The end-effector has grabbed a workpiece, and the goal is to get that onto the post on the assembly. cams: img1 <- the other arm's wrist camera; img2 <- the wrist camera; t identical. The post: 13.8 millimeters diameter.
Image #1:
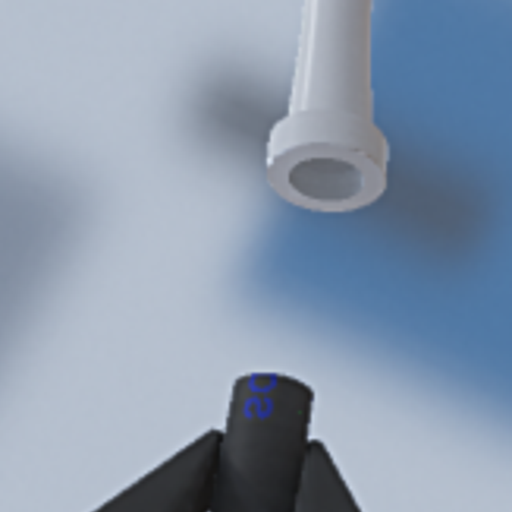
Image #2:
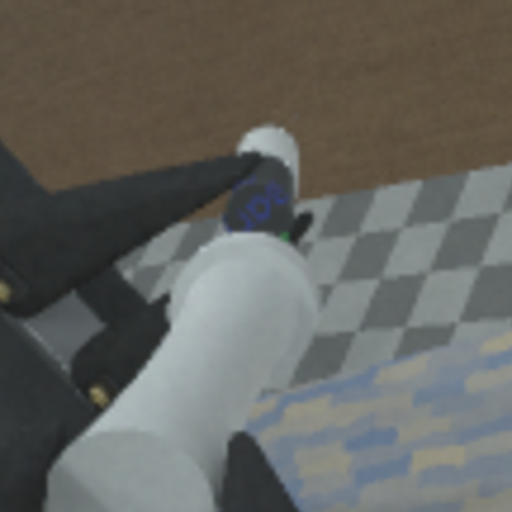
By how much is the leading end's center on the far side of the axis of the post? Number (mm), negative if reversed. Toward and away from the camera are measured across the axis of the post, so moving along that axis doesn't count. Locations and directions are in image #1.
-4
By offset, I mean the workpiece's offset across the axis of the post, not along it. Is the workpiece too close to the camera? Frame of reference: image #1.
Yes.
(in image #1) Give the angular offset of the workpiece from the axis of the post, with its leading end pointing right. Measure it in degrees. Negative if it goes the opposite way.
4
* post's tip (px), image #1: [273, 391]
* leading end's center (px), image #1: [326, 180]
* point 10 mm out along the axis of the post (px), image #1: [282, 340]
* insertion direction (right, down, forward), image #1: [-0.05, 0.84, -0.54]
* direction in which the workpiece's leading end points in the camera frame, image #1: [0.00, 0.89, -0.45]
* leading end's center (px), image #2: [250, 300]
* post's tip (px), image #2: [258, 218]
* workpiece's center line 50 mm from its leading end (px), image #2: [190, 403]
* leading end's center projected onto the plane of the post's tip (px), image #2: [258, 243]
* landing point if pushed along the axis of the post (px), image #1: [295, 385]
